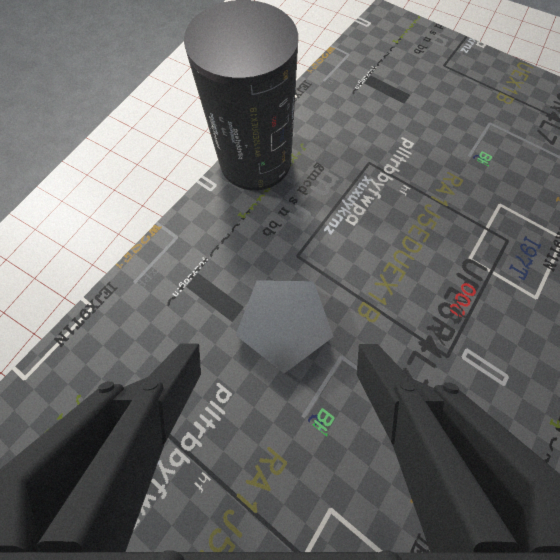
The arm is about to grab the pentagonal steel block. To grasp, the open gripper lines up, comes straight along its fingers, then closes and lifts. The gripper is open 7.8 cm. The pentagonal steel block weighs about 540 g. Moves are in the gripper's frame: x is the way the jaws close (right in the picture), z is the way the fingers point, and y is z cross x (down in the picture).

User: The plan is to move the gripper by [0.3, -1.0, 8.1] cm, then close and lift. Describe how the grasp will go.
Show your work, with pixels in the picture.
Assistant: Open fingertips: [233, 295] and [332, 295]
Their height above the table: 2.4 cm
Way in: clear.
Between the pads: nothing. They close 0.1 cm short of it.
Answer: The fingers miss it, and close on air.

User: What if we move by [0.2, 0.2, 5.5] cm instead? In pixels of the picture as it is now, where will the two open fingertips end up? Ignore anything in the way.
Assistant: [225, 323] and [337, 323]

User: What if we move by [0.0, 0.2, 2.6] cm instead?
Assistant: [213, 340] and [344, 340]

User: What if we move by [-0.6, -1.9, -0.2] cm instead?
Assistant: [183, 325] and [347, 326]

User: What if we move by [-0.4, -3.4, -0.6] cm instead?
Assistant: [183, 296] and [358, 296]

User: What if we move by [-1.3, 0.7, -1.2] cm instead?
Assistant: [164, 386] and [335, 387]

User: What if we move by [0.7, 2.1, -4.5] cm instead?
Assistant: [185, 480] and [410, 480]

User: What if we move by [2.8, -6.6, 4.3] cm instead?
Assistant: [260, 223] and [390, 224]

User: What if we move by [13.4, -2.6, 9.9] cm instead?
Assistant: [392, 271] and [486, 271]
